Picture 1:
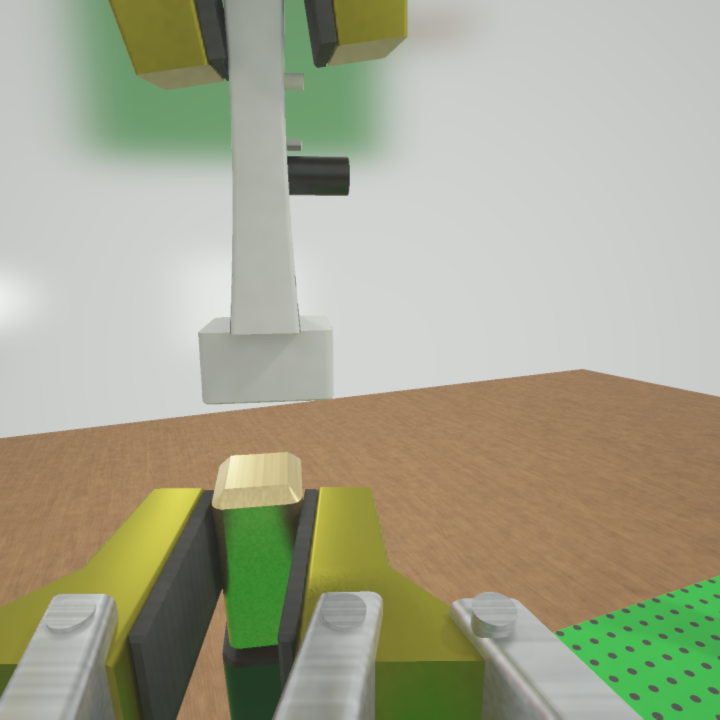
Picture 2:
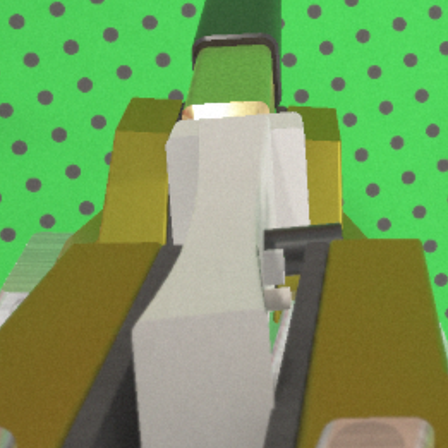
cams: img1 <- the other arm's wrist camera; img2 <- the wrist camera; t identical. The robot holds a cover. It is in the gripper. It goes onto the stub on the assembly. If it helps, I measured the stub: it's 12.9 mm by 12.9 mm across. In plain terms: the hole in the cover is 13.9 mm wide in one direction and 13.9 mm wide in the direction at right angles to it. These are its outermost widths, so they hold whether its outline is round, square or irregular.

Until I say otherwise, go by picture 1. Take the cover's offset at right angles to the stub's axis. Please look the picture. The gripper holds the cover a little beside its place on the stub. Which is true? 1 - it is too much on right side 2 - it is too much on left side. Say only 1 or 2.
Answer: 1
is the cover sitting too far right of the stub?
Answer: yes
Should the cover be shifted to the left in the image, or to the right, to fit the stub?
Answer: It should be shifted to the left.
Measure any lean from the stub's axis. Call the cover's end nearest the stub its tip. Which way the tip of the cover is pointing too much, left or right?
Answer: It points too much to the left.
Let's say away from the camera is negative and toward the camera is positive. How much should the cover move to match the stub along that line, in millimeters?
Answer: +1 mm
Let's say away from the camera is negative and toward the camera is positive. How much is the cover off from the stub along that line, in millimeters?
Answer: -1 mm
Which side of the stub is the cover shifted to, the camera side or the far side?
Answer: The far side, 1 mm.
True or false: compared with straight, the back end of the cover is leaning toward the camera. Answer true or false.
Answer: false
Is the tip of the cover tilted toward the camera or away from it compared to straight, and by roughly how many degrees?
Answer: Toward the camera, 10°
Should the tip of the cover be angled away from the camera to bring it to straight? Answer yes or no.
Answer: yes
